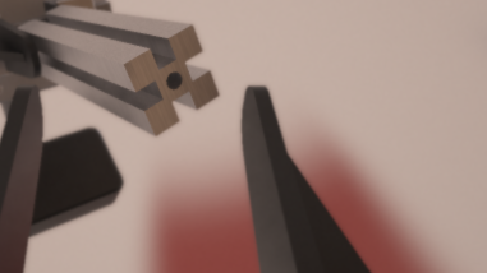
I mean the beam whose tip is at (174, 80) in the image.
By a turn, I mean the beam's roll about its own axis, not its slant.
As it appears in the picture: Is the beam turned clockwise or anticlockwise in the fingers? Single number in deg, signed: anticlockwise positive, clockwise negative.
+13
